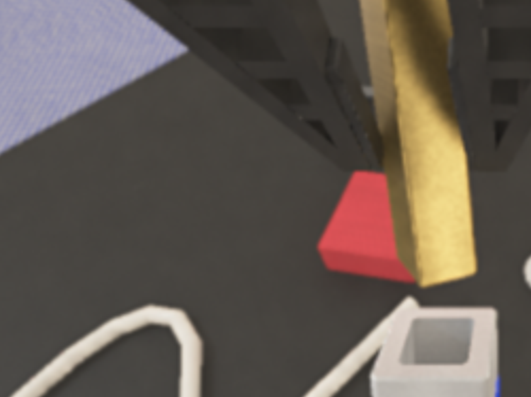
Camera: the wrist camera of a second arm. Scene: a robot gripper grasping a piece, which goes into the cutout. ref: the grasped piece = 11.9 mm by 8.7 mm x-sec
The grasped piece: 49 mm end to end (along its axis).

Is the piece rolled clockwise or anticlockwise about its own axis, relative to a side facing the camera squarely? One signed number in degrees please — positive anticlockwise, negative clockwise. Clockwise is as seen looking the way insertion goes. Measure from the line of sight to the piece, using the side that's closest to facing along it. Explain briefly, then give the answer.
Across its leading end, its midline runs from (412, 273) to (458, 261)
Square to the camera, that would run from (411, 270) to (460, 264)
So it's rolled about 17° anticlockwise
Answer: 17
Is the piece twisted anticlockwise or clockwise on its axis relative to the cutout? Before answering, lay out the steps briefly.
Across its leading end, its midline runs from (412, 273) to (458, 261)
Matched to the cutout, that would run from (411, 268) to (460, 266)
So it's rolled about 28° anticlockwise
Answer: anticlockwise
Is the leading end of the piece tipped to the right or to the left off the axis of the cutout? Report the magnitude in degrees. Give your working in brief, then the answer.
Leading end at (435, 267)
30 mm back along its center line: (412, 63)
If it were straight, that would be at (422, 63)
The difference has a component of 10.5 px to the left
At about 7.68 px/mm, that's 10.5 / 7.68 = 1.4 mm
Its rear end leans asin(1.4 / 30) = 3° that way, so its leading end points to the right
Answer: right, 3 deg
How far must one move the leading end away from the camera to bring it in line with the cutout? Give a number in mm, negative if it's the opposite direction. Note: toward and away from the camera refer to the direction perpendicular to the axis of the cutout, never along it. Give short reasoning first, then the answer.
Leading end at (435, 267), cutout at (438, 339)
Gap along the axis ≈ 11.6 mm
Pushed straight in, it lands at (440, 334)
Its miss has a component of 5.6 px further from the camera
Scale that way ≈ 3.44 px/mm
Offset = 5.6 / 3.44 = 1.6 mm
Answer: -1.6
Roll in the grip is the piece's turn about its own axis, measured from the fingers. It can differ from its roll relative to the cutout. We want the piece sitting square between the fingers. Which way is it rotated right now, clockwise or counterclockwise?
Right now it's rotated counterclockwise, by 28°.
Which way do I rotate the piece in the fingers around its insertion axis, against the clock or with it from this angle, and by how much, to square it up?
With the clock, 28°
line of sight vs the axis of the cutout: 58 deg
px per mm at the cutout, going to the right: 6.6
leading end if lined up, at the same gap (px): (434, 272)
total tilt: 3 deg
